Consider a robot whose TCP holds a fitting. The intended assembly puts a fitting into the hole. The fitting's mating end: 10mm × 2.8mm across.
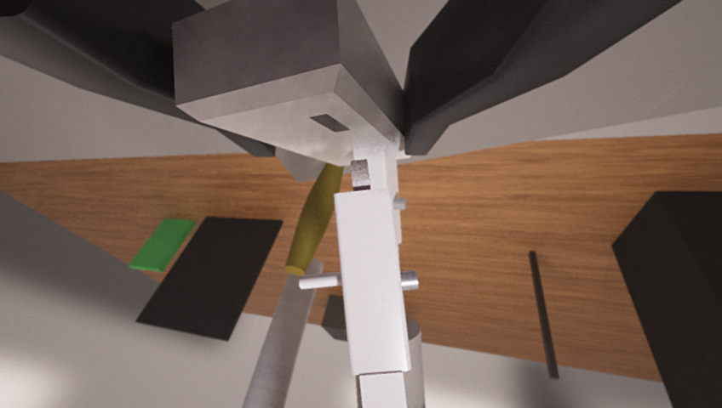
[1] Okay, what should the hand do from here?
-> Tilt the fitting's rear end 2 degrees left and 5 degrees farther from the camera, pivoting on its tip. Turn it 17 degrees counterclockwise, as seen from its rear end. Shift the fitting 5 mm left and 2 mm farther from the camera. Then guide it straight in.
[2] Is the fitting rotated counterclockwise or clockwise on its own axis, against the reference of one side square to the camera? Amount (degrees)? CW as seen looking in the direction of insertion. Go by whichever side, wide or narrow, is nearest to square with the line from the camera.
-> 2 degrees counterclockwise
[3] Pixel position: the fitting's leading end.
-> [360, 166]
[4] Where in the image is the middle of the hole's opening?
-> [331, 124]
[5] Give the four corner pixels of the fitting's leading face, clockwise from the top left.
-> [350, 160], [366, 158], [368, 171], [355, 173]
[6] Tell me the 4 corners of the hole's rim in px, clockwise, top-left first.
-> [308, 117], [326, 113], [350, 129], [335, 132]
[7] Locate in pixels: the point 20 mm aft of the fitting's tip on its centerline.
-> [372, 279]
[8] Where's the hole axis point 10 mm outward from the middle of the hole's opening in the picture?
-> [334, 177]
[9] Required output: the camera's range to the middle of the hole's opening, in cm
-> 5.5 cm
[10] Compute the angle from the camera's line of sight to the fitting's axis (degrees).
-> 76
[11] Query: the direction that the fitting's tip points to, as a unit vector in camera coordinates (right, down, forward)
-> [-0.11, -0.99, 0.11]
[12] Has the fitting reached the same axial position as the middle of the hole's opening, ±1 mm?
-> no
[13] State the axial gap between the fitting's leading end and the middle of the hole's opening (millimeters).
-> 9
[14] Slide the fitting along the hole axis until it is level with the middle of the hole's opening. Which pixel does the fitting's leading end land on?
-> [357, 119]
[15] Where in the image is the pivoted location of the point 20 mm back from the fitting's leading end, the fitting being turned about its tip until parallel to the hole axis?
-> [367, 278]
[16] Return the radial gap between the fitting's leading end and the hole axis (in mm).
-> 5
